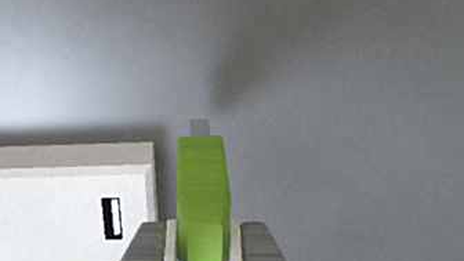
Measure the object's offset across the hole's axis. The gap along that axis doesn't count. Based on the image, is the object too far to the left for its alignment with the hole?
No
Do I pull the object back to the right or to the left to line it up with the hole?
left
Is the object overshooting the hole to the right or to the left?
right
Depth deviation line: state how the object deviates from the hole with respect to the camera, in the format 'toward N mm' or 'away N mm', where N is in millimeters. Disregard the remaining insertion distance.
toward 22.7 mm
